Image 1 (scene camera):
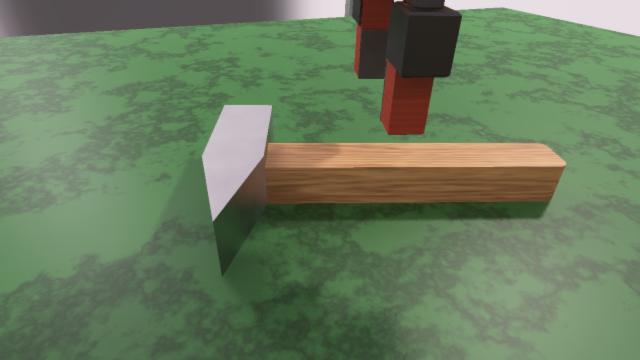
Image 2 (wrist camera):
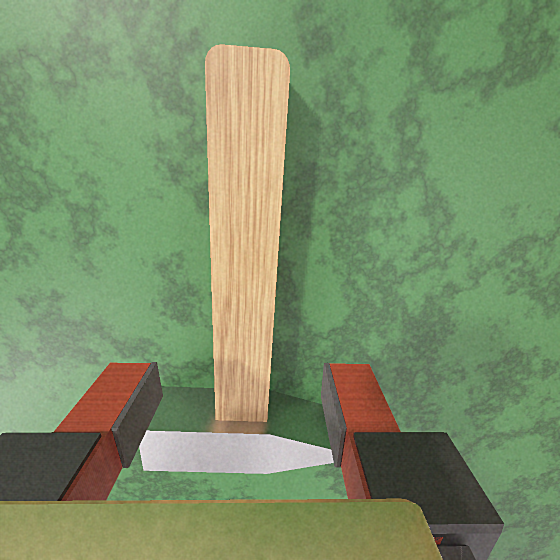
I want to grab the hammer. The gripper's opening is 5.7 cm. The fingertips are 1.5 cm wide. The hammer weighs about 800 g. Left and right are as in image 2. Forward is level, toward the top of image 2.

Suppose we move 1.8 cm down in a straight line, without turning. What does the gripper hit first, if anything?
Nothing
